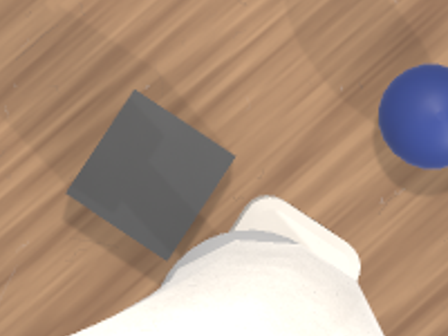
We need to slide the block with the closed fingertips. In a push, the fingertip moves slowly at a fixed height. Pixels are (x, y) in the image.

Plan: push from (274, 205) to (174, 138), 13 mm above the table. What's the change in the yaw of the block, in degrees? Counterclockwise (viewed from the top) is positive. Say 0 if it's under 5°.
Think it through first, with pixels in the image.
In the image, it goes mostly left.
The center of mass is at (151, 173).
The push's line passes above the center of mass.
Pushing left, above the center of mass, turns it counterclockwise.
Answer: 35
